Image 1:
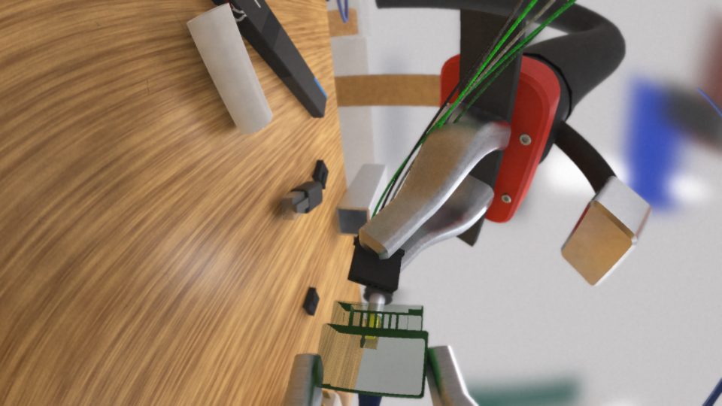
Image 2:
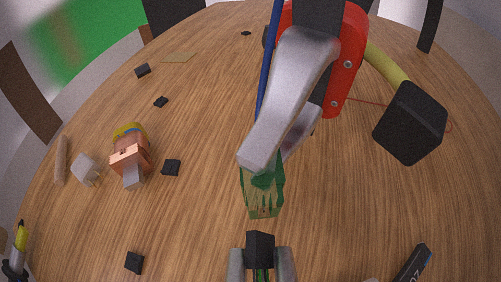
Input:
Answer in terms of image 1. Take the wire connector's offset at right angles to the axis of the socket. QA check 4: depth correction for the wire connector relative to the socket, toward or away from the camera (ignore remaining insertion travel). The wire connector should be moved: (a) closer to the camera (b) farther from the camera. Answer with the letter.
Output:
a
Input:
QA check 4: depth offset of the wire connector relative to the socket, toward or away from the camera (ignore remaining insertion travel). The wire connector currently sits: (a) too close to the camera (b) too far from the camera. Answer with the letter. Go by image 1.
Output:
b
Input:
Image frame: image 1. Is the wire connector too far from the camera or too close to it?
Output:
Too far from the camera, by 3 mm.
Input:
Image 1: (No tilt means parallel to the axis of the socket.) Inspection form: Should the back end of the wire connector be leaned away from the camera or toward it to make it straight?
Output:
The back end should be leaned 6° toward the camera.
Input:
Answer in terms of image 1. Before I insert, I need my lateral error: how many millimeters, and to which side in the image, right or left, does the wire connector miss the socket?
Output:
3 mm, left
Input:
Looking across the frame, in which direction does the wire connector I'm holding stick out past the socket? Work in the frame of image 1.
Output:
To the left.
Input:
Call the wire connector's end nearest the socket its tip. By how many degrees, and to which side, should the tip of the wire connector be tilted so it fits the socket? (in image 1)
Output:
3° to the right
